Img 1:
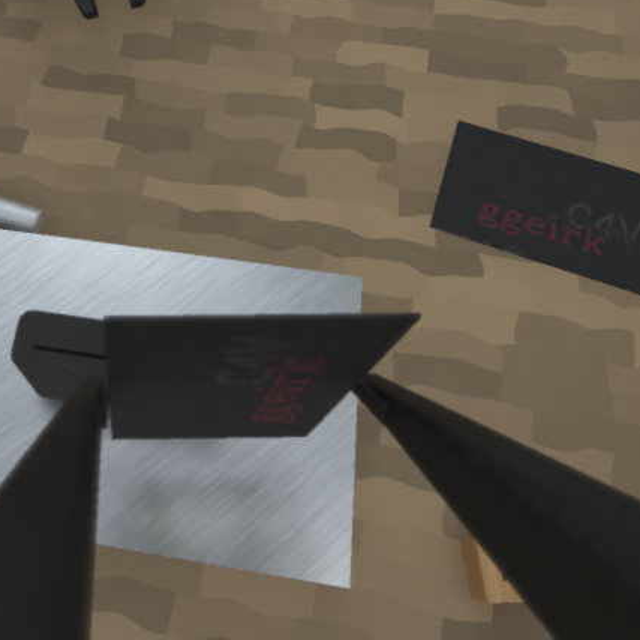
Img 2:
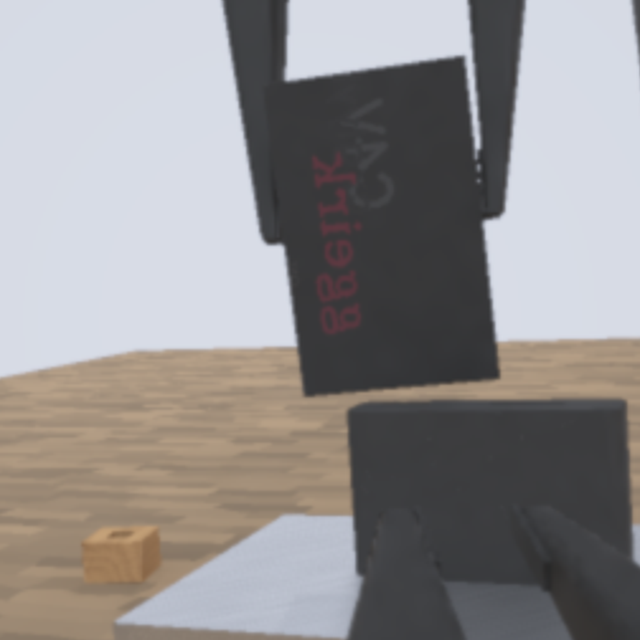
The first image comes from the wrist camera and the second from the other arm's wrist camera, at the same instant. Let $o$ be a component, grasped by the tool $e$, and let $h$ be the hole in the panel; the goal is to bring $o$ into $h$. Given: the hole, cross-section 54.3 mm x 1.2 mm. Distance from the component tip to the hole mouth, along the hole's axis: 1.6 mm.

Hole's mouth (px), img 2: (486, 403)
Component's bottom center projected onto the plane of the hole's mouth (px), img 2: (401, 394)
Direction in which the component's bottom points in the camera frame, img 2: [0.13, 0.98, 0.12]
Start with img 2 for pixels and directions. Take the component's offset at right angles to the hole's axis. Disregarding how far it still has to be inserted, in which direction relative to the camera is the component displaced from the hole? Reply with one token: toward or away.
away
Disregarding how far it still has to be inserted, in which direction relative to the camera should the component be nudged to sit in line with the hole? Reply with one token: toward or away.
toward
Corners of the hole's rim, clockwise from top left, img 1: (37, 345), (211, 371), (211, 375), (36, 349)
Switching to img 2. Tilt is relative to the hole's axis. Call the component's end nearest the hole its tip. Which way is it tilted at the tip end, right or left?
right
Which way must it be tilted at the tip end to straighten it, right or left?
left
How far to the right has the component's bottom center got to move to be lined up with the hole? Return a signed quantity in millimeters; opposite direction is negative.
+21.9
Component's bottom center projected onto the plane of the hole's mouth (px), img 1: (208, 438)
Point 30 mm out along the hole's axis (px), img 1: (116, 329)
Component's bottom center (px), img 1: (209, 437)
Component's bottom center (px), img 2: (400, 388)
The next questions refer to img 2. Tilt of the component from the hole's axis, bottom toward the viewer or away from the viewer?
Away
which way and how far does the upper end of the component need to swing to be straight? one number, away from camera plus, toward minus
+4°
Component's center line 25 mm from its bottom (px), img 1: (219, 412)
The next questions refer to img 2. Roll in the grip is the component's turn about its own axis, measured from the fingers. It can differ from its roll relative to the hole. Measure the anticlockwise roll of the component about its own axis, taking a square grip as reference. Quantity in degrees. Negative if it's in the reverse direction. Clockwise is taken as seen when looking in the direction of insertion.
0
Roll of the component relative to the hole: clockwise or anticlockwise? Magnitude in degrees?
Anticlockwise, 10 degrees
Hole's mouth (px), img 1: (123, 360)
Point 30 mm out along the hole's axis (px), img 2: (480, 283)
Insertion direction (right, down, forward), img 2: [0.06, 1.00, 0.06]
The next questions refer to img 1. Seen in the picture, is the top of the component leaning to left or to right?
right
